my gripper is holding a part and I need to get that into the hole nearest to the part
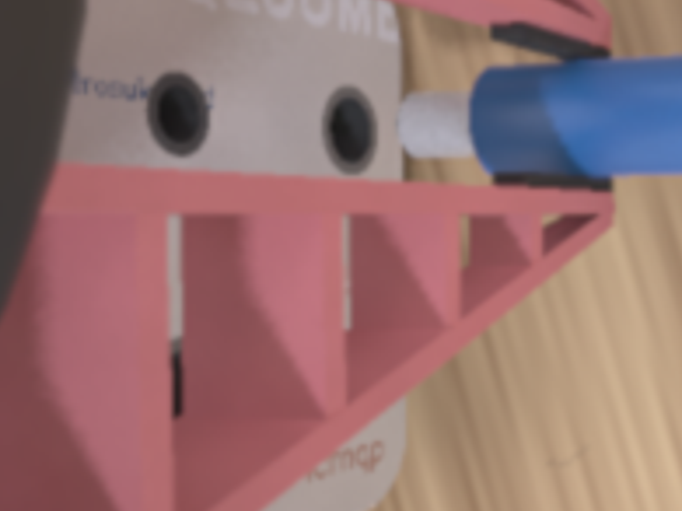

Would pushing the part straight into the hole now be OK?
Yes. It's lined up and straight, so push it straight in.
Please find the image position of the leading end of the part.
x=409, y=125
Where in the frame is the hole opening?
x=350, y=130
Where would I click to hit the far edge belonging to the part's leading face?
x=422, y=125
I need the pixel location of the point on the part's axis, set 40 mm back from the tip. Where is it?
x=676, y=115
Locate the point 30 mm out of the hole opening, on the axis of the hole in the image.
x=540, y=123
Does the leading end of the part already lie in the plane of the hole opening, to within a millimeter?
no
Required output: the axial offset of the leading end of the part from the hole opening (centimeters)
0.9 cm
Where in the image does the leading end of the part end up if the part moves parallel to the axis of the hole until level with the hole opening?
x=352, y=127
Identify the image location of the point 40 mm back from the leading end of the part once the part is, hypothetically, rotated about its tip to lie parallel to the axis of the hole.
x=676, y=115
